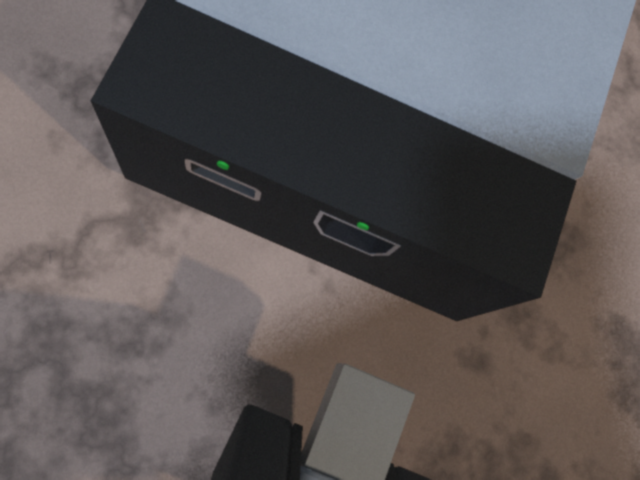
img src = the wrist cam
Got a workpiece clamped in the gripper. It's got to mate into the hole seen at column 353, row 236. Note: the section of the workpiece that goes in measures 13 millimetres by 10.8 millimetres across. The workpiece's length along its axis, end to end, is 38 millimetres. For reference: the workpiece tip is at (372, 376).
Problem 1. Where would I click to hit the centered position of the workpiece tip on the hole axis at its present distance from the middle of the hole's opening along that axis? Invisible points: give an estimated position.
(307, 349)
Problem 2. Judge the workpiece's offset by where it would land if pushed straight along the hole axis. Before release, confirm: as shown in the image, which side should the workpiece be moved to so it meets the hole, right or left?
Left
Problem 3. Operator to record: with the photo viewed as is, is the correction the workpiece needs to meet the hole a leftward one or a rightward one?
Leftward
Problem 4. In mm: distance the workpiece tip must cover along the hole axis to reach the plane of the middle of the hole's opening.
21.7 mm
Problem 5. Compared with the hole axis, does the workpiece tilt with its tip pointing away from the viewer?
no
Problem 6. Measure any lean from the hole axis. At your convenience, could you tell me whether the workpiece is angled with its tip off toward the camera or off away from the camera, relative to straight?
Toward
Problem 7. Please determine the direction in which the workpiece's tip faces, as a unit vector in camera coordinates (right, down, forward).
[0.38, -0.90, 0.22]
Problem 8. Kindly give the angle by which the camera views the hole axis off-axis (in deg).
73 degrees
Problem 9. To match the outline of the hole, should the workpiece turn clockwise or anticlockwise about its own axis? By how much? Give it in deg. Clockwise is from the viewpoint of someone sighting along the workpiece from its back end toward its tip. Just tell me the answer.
anticlockwise, 3 degrees
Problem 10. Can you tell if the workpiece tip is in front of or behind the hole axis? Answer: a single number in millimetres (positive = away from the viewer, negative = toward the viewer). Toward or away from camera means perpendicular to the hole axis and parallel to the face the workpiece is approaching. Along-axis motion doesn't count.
2.3
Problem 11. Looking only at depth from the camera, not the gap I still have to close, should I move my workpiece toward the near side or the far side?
Toward the near side.
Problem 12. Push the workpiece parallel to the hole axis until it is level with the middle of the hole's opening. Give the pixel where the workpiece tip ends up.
(413, 264)
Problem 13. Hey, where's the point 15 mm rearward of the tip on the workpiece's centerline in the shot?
(340, 461)
